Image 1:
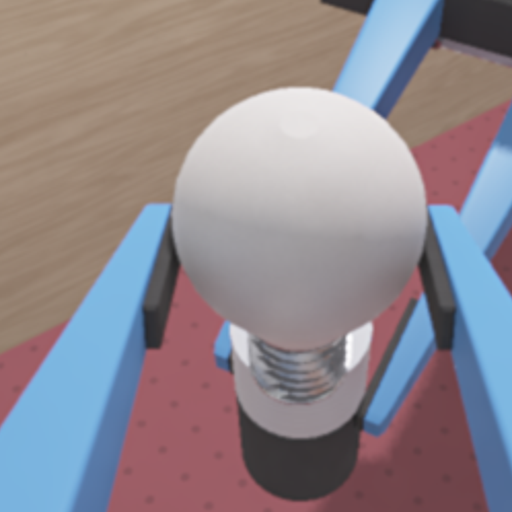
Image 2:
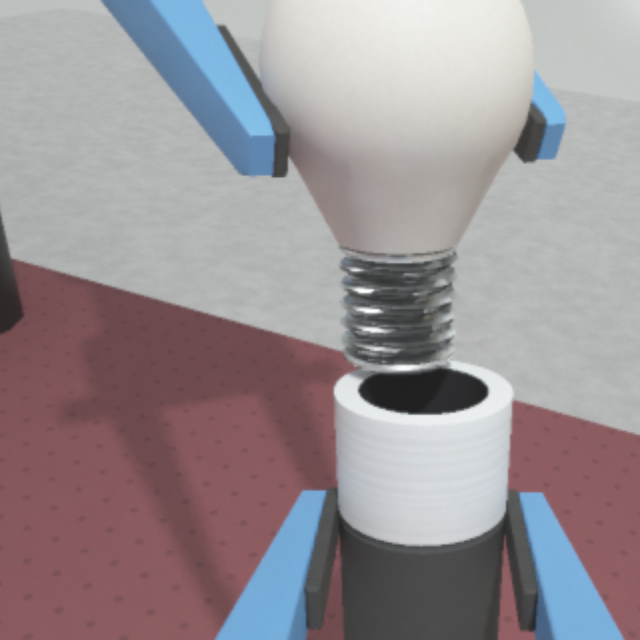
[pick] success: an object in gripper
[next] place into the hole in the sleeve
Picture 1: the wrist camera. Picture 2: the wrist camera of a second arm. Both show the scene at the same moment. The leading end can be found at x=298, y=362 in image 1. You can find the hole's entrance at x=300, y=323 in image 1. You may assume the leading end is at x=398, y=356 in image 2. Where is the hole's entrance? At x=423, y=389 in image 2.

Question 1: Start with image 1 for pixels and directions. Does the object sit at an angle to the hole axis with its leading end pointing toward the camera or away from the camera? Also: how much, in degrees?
0°

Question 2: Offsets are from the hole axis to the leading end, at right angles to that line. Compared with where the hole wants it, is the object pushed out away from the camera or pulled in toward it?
Pulled in

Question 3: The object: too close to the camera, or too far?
Too close
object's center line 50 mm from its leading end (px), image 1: x=299, y=151
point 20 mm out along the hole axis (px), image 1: x=301, y=251
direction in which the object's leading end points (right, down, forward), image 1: [0.00, 0.70, 0.72]
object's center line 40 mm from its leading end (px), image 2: x=397, y=55
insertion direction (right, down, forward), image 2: [-0.01, 0.89, 0.46]
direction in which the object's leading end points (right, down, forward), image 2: [-0.01, 0.89, 0.46]
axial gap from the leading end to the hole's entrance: 1.8 mm
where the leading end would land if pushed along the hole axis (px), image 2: x=398, y=367
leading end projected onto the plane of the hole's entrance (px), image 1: x=298, y=368
